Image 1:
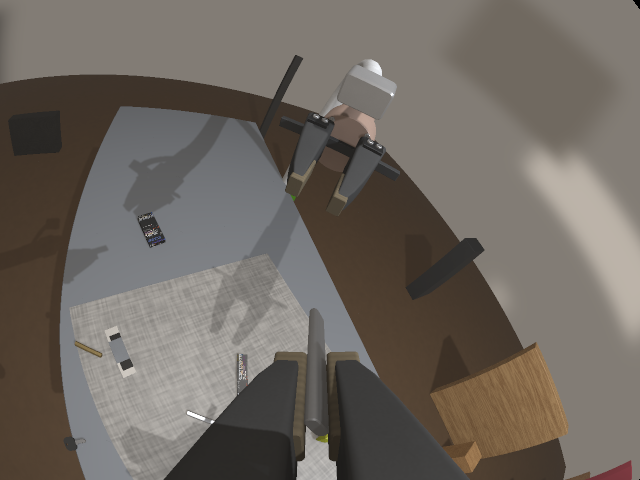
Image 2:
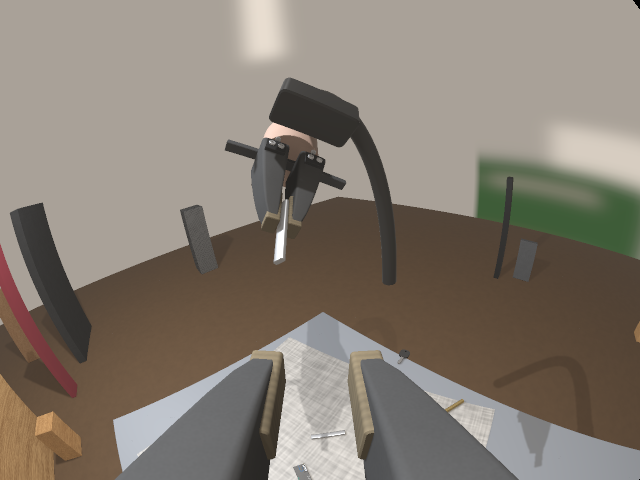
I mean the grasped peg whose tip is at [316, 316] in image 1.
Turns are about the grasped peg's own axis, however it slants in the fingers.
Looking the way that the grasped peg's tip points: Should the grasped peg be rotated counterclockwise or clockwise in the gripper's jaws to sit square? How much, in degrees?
Clockwise, 26°

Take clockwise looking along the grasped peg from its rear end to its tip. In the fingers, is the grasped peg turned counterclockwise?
Yes

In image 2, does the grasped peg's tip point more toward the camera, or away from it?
Toward
